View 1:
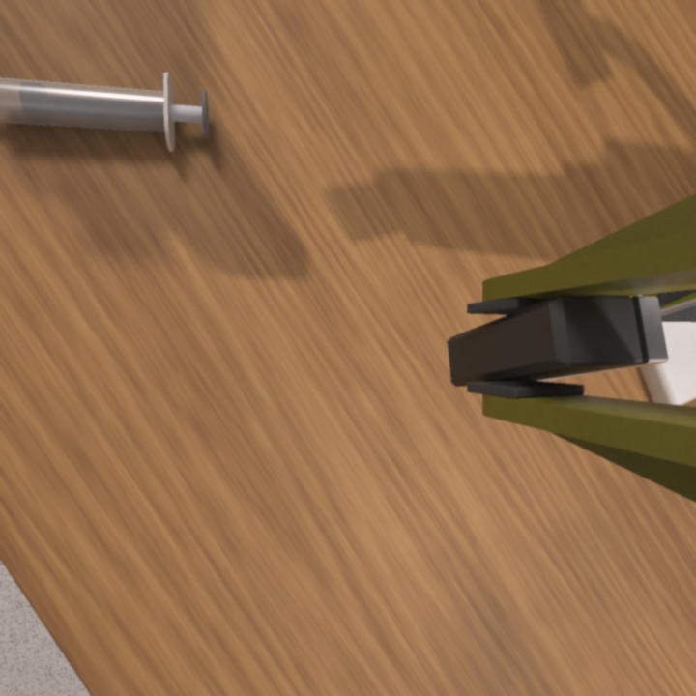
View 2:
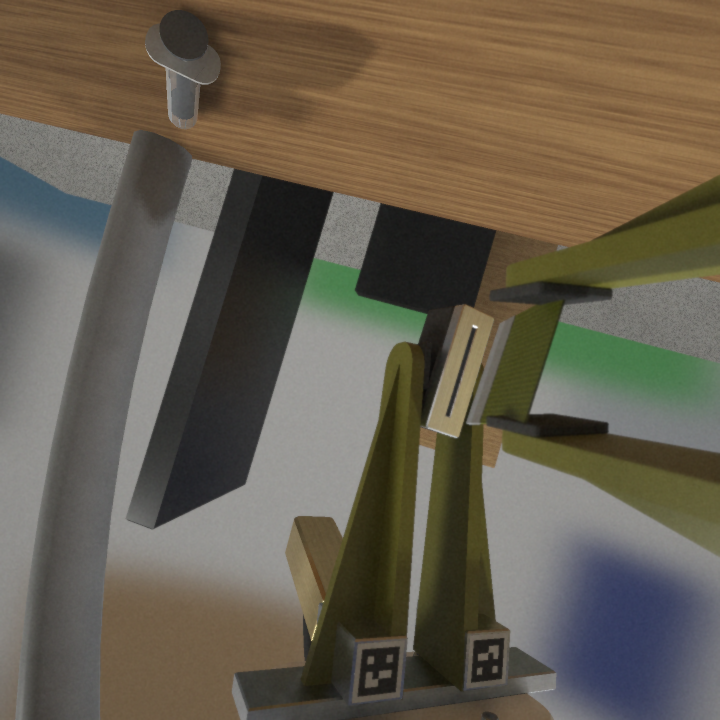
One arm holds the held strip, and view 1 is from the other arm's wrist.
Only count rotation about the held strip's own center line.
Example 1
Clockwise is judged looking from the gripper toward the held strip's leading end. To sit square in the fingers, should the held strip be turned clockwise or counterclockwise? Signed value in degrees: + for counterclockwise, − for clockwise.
20.6

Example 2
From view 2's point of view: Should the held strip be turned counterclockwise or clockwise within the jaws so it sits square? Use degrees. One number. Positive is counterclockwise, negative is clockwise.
20.6
